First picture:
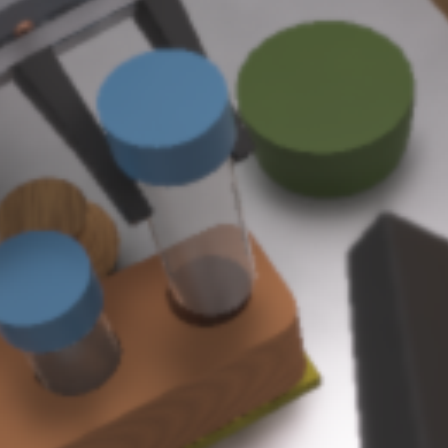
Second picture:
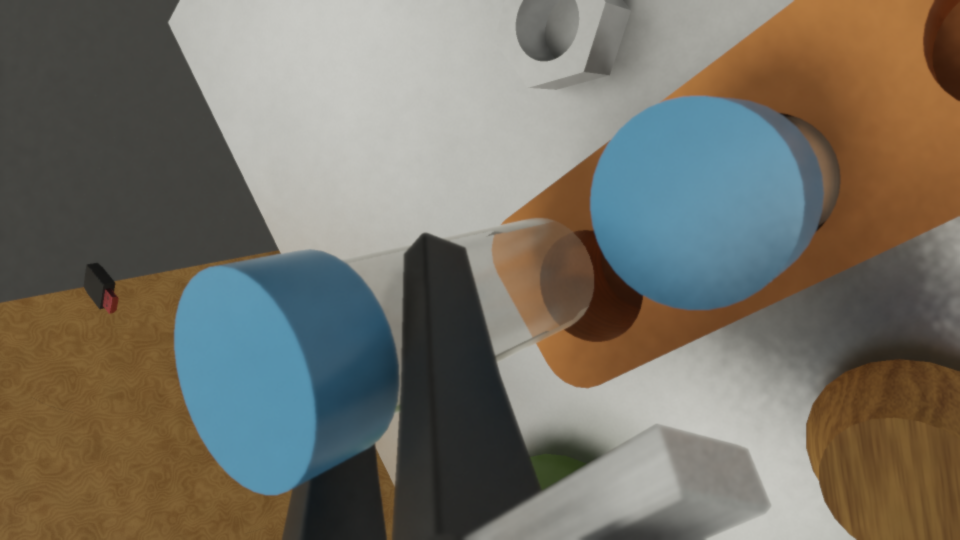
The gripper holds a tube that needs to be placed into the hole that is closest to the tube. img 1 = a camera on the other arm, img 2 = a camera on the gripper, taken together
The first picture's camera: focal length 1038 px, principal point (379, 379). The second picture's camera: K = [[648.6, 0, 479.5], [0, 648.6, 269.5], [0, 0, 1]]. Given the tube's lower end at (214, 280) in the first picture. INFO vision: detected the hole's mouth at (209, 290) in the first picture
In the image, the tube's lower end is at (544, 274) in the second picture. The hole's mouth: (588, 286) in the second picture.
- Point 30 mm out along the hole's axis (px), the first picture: (192, 234)
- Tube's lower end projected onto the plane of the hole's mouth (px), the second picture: (572, 264)
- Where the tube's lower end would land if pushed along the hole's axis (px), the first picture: (220, 304)
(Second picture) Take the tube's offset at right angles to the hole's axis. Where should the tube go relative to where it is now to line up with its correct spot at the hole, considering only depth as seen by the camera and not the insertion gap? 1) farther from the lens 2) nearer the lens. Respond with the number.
2
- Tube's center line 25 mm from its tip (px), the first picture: (200, 232)
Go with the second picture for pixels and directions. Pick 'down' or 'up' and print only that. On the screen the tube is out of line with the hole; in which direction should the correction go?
down
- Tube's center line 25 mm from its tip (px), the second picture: (480, 297)
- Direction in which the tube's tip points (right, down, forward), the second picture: [0.59, -0.18, 0.78]
